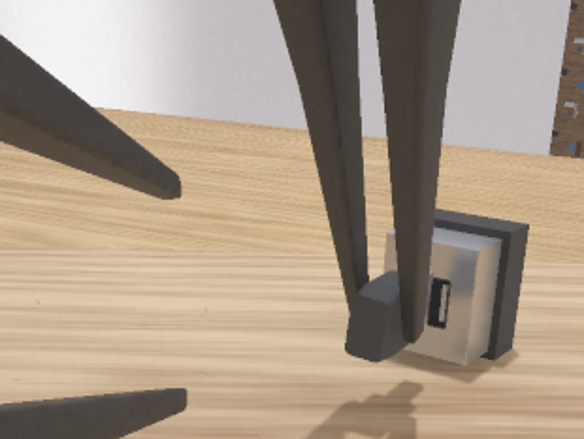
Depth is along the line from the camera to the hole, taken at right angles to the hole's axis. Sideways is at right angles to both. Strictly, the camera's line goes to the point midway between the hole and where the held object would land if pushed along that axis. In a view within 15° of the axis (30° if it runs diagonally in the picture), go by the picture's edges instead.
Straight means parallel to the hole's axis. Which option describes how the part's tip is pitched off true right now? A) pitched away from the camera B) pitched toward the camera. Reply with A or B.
A

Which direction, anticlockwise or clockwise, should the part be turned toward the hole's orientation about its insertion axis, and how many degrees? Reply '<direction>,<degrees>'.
anticlockwise,5

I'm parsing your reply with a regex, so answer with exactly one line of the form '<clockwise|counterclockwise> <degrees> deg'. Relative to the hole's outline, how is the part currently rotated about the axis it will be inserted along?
clockwise 5 deg

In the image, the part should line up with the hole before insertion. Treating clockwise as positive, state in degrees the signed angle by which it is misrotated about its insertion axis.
+5°

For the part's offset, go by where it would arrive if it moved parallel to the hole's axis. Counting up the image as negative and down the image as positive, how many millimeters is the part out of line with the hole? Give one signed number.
-4 mm

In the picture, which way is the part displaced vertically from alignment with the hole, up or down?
Up

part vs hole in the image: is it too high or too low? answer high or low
high

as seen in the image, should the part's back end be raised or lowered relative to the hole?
it should be raised.

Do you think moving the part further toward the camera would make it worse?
Yes

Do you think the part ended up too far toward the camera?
Yes

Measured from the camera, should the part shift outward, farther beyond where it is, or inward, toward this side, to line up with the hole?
Outward
